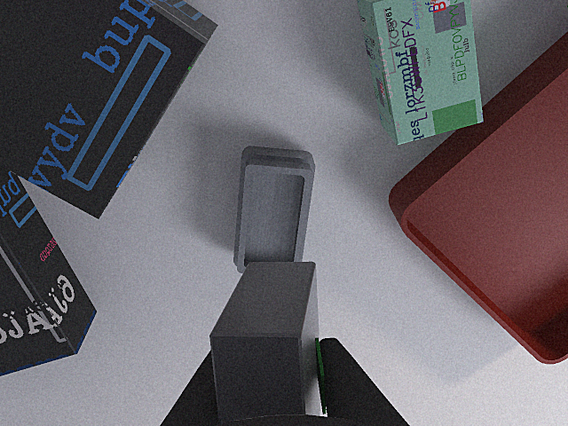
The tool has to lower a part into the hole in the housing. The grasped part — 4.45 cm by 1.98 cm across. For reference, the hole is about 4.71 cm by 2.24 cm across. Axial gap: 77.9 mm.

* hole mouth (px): (273, 223)
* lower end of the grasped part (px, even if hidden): (286, 330)
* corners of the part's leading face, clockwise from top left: (250, 263), (313, 262), (320, 394), (260, 392)
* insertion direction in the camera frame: [-0.04, -0.43, 0.90]
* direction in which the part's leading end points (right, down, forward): [0.13, -0.27, 0.95]
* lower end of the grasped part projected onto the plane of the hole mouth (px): (277, 217)

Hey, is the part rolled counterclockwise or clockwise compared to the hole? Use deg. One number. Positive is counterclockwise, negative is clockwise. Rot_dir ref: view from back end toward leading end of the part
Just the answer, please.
+10

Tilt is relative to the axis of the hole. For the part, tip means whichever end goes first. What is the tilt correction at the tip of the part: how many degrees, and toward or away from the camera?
10° toward the camera

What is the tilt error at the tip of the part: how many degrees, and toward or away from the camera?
10° away from the camera

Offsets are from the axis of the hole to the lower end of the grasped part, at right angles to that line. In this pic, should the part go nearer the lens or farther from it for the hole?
Farther

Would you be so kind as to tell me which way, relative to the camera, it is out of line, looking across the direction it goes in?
Toward the camera

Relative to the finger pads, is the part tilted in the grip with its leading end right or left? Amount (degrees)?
right, 9°

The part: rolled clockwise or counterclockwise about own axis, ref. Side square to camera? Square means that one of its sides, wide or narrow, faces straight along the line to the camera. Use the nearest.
counterclockwise
